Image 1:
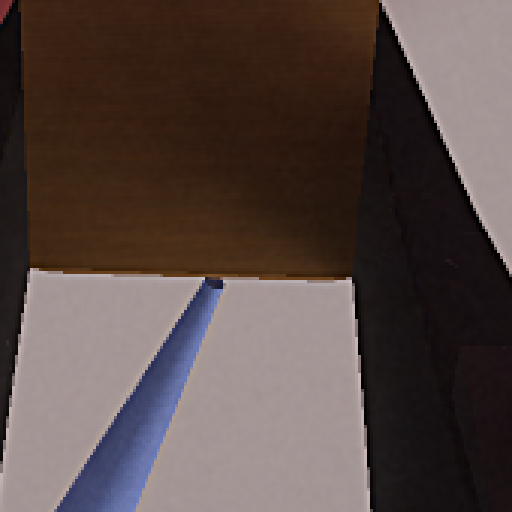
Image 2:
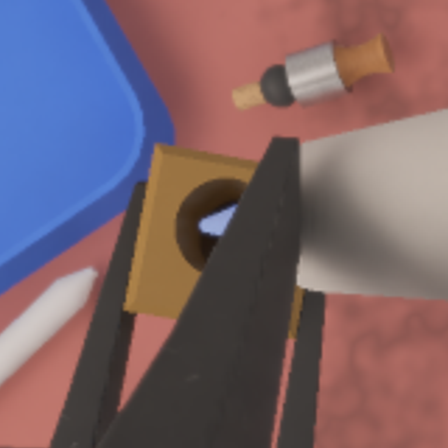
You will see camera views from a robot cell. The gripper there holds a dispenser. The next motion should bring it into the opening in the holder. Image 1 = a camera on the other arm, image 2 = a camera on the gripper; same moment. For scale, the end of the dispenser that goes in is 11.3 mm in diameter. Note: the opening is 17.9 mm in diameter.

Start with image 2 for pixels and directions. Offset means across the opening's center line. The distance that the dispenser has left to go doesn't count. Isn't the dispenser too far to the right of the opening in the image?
No
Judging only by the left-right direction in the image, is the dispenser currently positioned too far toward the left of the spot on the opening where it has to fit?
Yes
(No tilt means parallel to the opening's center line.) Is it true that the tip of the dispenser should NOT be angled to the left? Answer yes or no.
yes
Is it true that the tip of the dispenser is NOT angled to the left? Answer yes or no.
no
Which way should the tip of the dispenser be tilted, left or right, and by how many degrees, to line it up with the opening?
Right, 20 degrees
